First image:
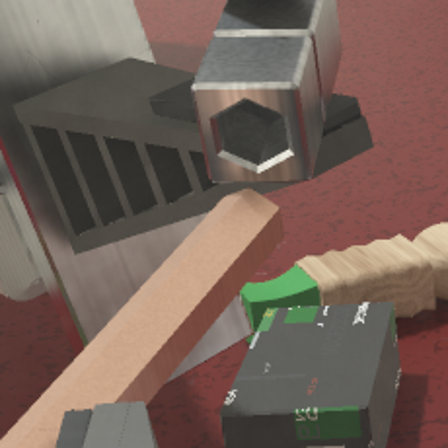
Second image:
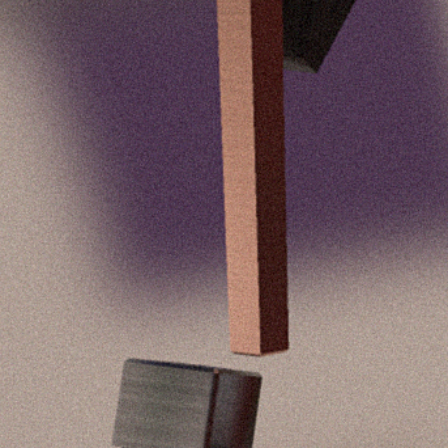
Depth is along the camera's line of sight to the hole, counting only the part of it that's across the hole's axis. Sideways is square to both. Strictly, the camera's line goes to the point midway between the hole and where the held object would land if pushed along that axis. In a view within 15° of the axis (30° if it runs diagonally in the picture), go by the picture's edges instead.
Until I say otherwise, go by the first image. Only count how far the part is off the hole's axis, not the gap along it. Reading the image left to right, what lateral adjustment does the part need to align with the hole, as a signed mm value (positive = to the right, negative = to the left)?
-2.3 mm
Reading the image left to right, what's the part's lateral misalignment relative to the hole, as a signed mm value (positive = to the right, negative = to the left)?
+2.3 mm
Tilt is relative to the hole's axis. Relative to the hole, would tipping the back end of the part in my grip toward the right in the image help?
Yes
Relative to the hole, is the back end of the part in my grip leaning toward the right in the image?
No
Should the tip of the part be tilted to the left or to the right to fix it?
The tip should be tilted to the left.
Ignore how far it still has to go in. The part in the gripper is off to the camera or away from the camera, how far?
Away from the camera, 6.2 mm.
